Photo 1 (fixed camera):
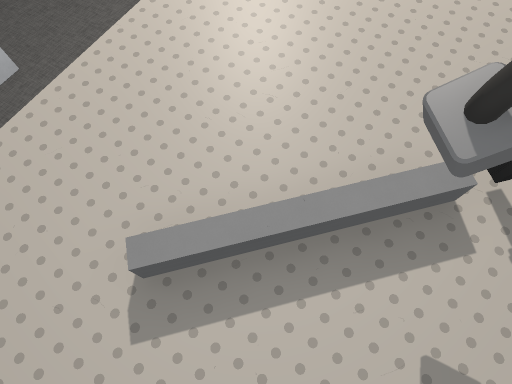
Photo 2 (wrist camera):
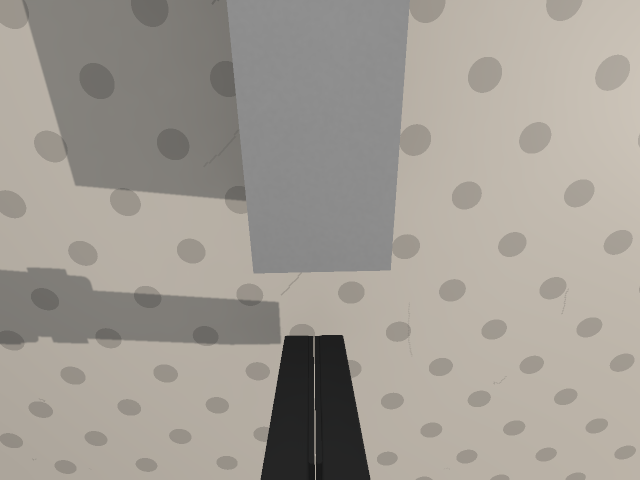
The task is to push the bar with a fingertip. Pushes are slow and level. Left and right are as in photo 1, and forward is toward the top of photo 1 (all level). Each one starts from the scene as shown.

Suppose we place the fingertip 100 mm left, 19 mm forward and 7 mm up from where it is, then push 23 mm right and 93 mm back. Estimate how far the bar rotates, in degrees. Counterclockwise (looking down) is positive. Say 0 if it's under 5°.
-33

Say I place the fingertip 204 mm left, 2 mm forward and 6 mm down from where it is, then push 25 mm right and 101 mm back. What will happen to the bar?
It slides, and turns counterclockwise by about 35° (seen from above).

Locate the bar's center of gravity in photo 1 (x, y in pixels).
[304, 217]

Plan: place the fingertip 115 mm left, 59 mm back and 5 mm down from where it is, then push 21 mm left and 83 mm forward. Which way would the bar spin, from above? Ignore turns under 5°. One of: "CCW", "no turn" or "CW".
CCW

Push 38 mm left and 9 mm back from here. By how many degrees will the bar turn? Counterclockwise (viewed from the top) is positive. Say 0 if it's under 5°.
0

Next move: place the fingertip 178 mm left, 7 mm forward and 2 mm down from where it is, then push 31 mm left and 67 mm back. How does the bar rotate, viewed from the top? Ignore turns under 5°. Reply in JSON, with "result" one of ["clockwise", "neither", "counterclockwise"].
{"result": "counterclockwise"}
